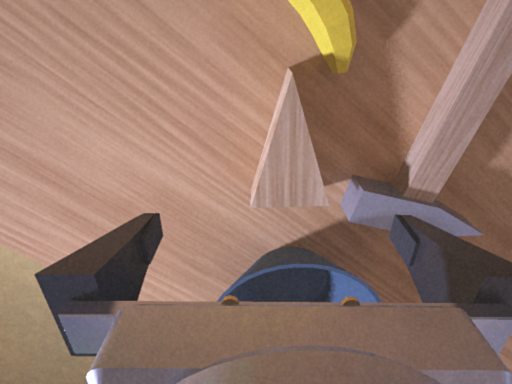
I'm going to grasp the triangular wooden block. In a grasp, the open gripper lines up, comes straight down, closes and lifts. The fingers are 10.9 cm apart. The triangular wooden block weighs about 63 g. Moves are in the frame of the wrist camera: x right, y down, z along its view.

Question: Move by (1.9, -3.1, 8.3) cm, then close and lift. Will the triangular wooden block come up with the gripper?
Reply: No.

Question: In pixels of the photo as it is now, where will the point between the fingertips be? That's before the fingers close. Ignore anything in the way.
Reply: (294, 172)

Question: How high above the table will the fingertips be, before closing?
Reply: 3.5 cm

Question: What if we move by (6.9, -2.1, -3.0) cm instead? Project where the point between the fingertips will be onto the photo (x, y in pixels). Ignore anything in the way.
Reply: (465, 177)

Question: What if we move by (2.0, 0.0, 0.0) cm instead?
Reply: (319, 225)

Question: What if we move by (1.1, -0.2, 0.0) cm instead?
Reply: (298, 221)

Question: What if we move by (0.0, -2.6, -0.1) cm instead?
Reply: (276, 169)

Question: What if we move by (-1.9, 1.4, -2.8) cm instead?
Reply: (232, 270)

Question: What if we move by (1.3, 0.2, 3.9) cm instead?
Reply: (293, 220)

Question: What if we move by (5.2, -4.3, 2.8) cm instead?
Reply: (364, 144)

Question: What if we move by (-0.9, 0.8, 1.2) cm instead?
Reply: (258, 238)
